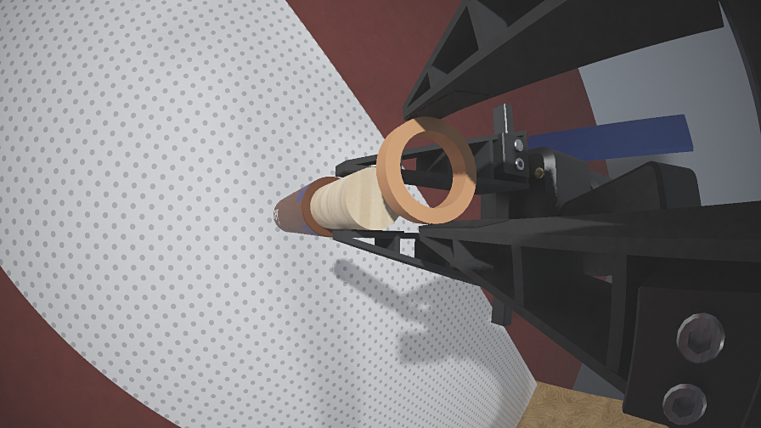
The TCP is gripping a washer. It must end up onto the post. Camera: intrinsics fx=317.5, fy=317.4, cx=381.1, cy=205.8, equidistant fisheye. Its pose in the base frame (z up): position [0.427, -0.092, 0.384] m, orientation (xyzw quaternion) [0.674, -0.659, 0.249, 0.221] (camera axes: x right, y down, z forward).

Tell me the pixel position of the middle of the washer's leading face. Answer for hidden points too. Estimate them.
(423, 172)
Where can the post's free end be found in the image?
(375, 198)
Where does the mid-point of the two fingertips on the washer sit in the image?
(427, 171)
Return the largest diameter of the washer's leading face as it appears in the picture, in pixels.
102
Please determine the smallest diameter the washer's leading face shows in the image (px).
86
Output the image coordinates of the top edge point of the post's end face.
(368, 167)
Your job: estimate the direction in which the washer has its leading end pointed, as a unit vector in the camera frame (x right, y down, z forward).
[-0.40, 0.06, 0.91]
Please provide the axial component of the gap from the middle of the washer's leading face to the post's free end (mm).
8.8
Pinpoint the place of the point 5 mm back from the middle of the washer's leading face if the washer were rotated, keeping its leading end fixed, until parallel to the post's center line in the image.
(433, 169)
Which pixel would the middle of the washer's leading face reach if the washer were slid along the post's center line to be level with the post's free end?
(407, 176)
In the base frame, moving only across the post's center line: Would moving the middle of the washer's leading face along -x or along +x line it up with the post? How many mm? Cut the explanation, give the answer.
7.1 mm -x
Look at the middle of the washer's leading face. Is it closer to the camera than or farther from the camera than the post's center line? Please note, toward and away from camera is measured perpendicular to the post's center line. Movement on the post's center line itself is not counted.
Farther
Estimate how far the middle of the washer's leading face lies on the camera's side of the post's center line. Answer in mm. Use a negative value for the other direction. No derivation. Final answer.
-12.3
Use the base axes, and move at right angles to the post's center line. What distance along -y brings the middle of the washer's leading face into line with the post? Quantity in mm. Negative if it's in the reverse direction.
-10.6
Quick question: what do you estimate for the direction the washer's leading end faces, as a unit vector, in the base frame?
[-0.03, -0.26, -0.97]
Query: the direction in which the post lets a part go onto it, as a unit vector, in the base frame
[-0.02, -0.22, -0.97]
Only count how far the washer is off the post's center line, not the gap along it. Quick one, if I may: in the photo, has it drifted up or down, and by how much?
Up, 4.1 mm
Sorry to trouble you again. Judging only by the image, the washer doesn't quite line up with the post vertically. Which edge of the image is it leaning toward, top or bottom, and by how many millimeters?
Top, 4.1 mm
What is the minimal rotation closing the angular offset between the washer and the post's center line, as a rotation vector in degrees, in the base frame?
[2, 0, 0]
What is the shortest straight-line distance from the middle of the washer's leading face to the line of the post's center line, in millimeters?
13.0
